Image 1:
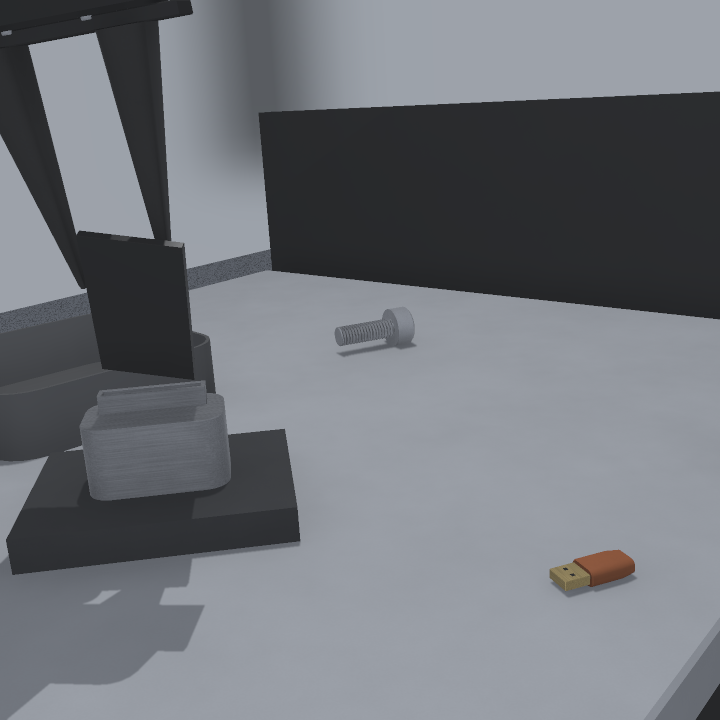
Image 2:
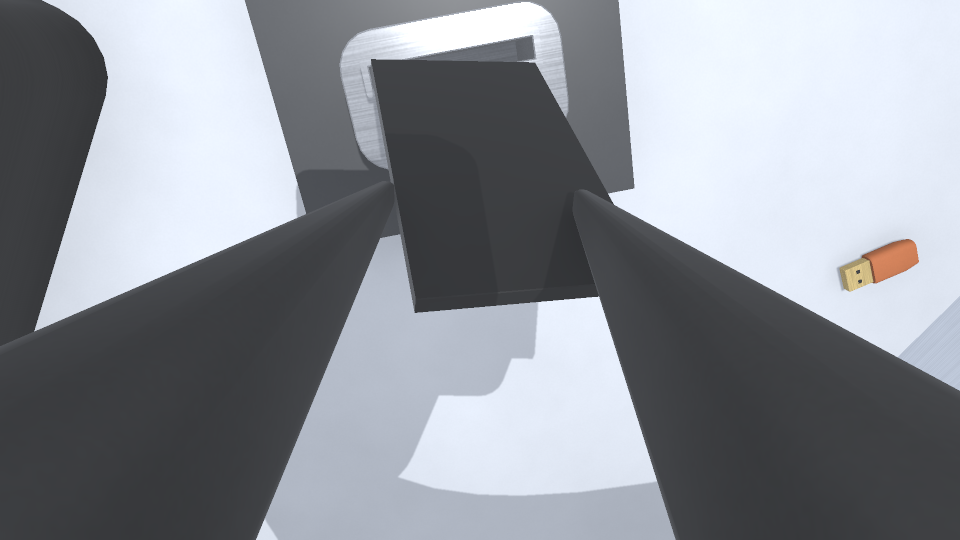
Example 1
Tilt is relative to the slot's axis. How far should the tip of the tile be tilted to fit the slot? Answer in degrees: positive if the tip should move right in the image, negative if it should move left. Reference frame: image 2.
+8°

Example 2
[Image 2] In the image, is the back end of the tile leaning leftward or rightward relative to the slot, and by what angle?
Rightward, 8°

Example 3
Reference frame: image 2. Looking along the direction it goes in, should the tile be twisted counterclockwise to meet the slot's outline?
Yes.

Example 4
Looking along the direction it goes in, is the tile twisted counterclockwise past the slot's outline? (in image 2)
No.

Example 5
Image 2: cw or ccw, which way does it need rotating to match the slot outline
ccw

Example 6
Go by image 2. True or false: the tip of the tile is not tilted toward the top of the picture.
False

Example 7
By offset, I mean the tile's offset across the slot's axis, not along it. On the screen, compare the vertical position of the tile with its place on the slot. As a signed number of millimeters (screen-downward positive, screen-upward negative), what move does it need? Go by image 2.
-1.3 mm
